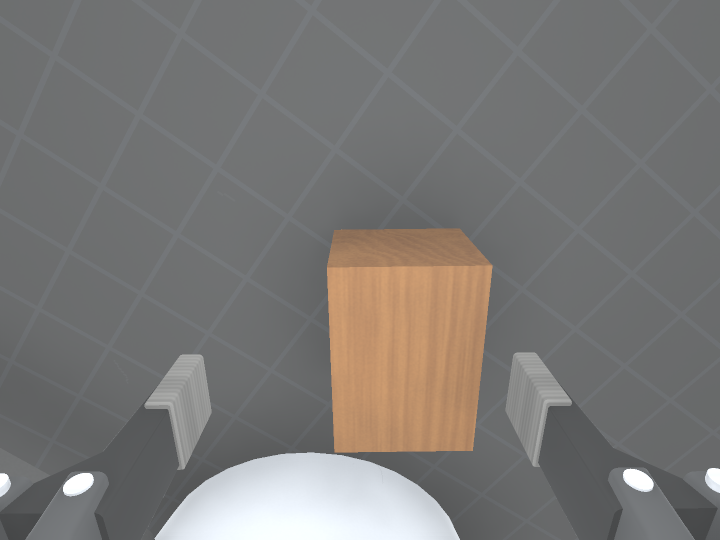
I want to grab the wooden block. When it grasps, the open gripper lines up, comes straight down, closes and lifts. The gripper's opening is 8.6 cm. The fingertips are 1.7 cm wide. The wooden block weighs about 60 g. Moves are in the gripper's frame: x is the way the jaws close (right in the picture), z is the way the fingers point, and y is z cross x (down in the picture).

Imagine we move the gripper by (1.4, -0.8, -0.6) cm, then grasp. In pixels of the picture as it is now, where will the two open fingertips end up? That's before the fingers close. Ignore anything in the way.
(248, 373) and (570, 371)

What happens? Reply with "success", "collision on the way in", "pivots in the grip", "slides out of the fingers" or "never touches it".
never touches it
